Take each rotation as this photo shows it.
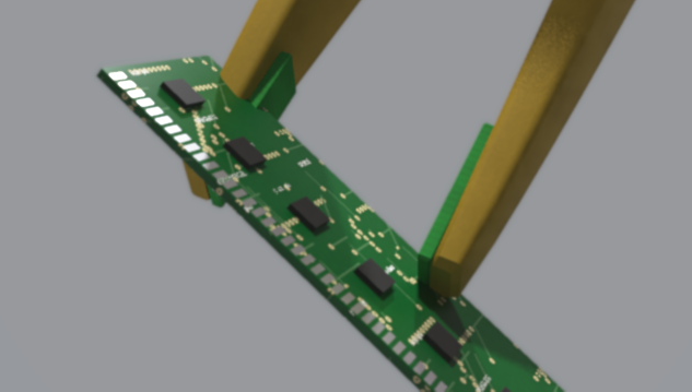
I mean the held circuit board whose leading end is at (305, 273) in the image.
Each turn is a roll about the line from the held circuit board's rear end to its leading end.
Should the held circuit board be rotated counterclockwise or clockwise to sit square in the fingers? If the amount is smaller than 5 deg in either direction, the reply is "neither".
Counterclockwise
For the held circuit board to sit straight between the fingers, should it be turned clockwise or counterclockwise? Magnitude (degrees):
Counterclockwise, 23 deg
